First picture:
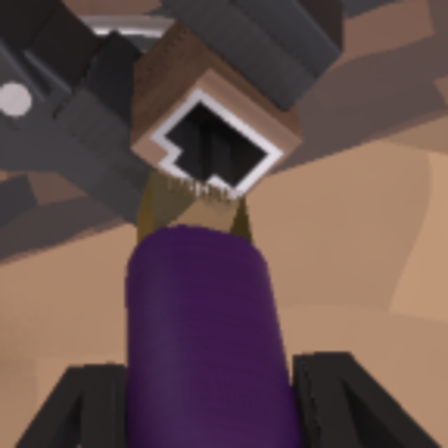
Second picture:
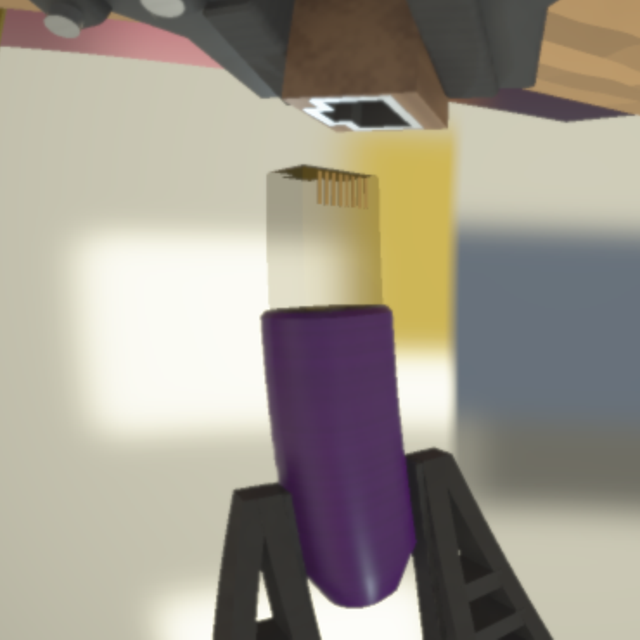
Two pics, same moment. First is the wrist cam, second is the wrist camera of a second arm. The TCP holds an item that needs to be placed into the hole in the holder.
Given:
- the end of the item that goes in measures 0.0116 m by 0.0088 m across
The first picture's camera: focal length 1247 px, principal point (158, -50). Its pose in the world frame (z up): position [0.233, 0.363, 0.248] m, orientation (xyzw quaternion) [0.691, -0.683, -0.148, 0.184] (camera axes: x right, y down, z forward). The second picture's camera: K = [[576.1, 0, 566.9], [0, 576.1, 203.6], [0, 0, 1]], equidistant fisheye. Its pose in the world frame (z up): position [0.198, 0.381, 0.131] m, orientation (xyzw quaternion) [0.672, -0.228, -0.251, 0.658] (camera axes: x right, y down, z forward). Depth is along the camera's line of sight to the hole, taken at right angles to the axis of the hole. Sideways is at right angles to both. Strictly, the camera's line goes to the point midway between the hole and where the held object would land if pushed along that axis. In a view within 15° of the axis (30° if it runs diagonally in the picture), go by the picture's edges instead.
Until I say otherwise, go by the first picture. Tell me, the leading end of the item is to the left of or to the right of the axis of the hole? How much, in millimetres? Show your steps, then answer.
Leading end at (189, 202), hole at (216, 145)
Gap along the axis ≈ 6.6 mm
Pushed straight in, it lands at (188, 173)
Its miss has a component of 29.5 px left
Scale that way ≈ 8.01 px/mm
Offset = 29.5 / 8.01 = 3.7 mm
Answer: Left, 3.7 mm

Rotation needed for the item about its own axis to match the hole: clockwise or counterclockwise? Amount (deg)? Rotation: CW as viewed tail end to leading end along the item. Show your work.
Across its leading end, its midline runs from (143, 192) to (235, 213)
Matched to the hole, that would run from (153, 175) to (225, 229)
So it's rolled about 25° counterclockwise
Answer: Clockwise, 25 deg

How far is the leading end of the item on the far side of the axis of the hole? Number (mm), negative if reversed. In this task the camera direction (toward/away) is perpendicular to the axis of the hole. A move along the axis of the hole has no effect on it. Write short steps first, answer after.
The first picture: leading end at (189, 202), hole at (216, 145)
The second picture: leading end at (323, 173), hole at (370, 114)
Let g be the gap along the axis, d the offset away from the first picture's camera, and s the offset to the right in the first picture
s ≈ -3.7 mm
In the first picture it looks 6.6 mm out along the axis: 0.51 g + 0.86 d + 0.02 s = 6.6
In the second picture it looks 6.9 mm out along the axis: 0.97 g + 0.22 d + 0.11 s = 6.9
Solving: g = 6.7 mm, d = 3.8 mm
Answer: 3.8

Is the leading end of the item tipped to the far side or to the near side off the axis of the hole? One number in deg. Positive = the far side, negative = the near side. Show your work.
Leading end at (189, 202)
30 mm back along its center line: (206, 363)
If it were straight, that would be at (195, 374)
The difference has a component of 9.5 px to the near side
At about 8.19 px/mm, that's 9.5 / 8.19 = 1.2 mm
Its tail end leans asin(1.2 / 30) = 2° that way, so its leading end points to the far side
Answer: 2

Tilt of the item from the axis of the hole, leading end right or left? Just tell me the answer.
Left

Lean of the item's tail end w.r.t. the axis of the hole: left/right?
Right

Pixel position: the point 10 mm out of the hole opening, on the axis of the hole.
(220, 189)

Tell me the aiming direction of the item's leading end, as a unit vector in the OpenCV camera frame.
[-0.03, -0.33, 0.94]

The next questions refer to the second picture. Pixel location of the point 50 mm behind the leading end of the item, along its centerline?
(362, 588)

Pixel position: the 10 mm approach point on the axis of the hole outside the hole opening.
(365, 203)

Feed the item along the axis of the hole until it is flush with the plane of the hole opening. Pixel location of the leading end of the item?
(327, 116)
